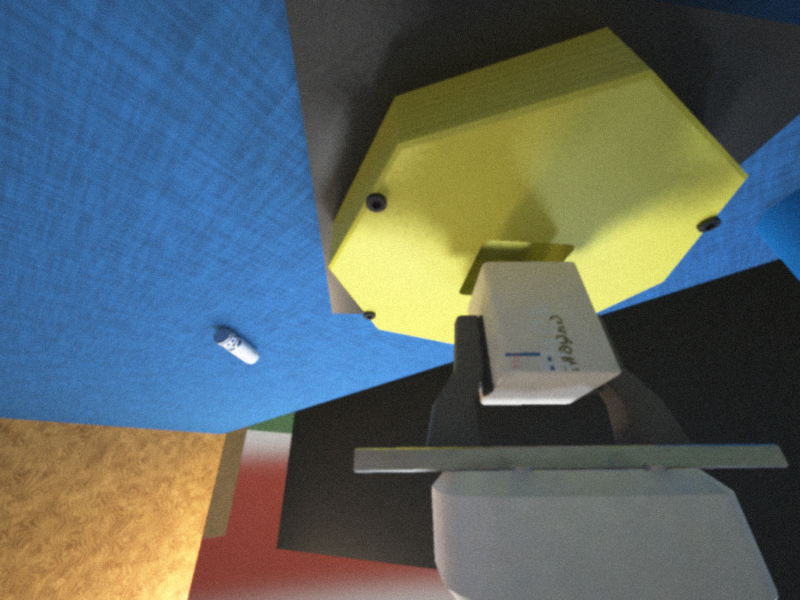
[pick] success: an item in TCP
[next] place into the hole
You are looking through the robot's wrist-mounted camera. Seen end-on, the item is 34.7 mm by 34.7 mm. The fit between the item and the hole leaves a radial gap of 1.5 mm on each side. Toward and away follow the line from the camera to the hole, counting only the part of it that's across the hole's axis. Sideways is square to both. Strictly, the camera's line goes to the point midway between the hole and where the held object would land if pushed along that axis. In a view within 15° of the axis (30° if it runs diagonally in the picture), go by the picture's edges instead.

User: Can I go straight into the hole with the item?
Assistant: No. Swing the item's back end 3° to the far side, pivoting on its leading end. Twist it 7° clockwise, as seen from its back end. Then slide it straight in.

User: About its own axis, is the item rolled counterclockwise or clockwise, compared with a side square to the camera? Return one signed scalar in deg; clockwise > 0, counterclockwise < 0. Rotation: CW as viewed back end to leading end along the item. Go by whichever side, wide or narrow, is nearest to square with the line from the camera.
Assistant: 25

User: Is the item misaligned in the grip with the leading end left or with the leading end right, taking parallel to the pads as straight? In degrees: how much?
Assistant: 0°
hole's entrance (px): (511, 272)
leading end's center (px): (515, 288)
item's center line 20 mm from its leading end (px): (526, 331)
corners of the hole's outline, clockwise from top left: (484, 239), (578, 244), (531, 297), (456, 295)
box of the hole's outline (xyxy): [456, 239, 578, 297]
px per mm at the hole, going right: 2.5
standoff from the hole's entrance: 8.1 mm
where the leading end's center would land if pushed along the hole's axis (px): (510, 272)
